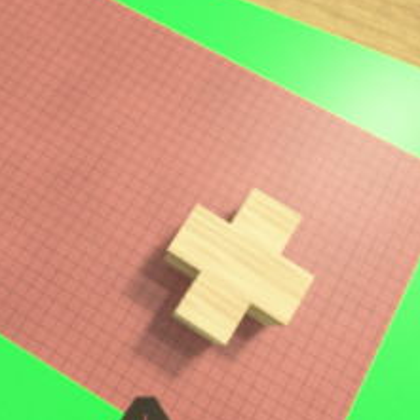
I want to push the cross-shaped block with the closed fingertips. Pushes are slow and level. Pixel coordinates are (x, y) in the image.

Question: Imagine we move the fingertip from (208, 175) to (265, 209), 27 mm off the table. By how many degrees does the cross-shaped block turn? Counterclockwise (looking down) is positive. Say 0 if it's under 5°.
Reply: -25
